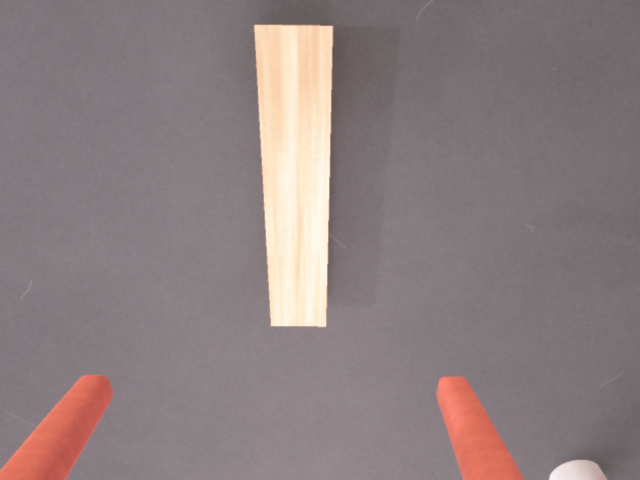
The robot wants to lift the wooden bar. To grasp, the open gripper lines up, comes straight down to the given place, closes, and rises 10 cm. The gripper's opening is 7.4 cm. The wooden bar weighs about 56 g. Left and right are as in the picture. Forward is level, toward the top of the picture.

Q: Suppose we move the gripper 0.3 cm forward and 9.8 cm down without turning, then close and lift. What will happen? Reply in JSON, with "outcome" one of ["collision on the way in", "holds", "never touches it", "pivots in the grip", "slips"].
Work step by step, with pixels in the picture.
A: Open fingertips: (212, 206) and (380, 207)
Their height above the table: 2.9 cm
Way in: clear.
Between the pads: nothing. They close 0.7 cm short of it.
Answer: {"outcome": "never touches it"}

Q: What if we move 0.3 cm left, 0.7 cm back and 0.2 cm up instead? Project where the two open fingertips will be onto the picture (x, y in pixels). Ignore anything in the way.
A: (103, 413) and (424, 414)

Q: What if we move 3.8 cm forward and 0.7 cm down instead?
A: (82, 218) and (454, 220)

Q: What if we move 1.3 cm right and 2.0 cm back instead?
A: (181, 443) and (479, 444)
